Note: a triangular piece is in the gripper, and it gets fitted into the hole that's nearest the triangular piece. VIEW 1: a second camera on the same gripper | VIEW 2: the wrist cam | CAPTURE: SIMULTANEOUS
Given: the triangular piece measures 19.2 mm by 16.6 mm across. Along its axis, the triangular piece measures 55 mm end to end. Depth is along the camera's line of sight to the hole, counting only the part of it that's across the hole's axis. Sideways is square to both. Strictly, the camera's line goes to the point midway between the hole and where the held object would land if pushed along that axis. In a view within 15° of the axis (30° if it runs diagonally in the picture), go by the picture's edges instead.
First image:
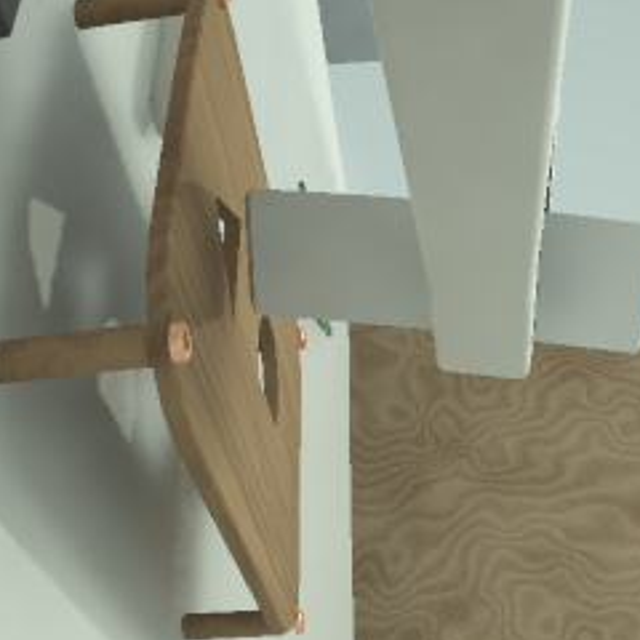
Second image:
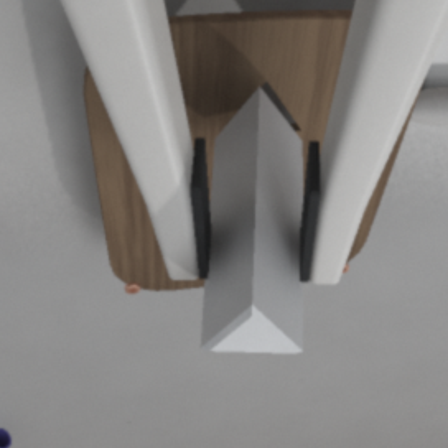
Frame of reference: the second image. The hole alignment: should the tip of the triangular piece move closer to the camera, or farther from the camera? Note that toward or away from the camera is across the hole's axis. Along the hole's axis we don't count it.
Farther
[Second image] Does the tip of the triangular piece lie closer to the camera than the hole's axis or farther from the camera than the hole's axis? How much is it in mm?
4.1 mm closer
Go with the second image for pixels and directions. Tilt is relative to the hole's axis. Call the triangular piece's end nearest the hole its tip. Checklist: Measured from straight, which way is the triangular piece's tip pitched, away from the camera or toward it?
The tip is pitched 3° away from the camera.
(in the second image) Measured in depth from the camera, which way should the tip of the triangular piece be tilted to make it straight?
Toward the camera
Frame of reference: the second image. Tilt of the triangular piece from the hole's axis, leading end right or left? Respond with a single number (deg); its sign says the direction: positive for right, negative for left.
10
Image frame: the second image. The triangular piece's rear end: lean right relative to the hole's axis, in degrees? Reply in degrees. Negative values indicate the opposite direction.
-10
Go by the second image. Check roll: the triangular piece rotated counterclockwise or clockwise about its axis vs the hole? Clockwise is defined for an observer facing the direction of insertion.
Counterclockwise
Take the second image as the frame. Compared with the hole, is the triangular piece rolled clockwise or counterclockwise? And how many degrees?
4° counterclockwise
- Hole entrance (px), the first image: (230, 246)
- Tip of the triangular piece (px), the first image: (256, 236)
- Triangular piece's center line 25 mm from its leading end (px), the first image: (433, 249)
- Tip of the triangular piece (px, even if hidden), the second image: (259, 119)
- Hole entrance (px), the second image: (262, 116)
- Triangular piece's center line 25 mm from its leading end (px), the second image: (256, 208)
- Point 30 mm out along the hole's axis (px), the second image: (287, 221)
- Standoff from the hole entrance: 4.5 mm
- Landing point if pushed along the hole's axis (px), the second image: (255, 105)
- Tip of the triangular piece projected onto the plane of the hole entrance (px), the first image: (224, 239)
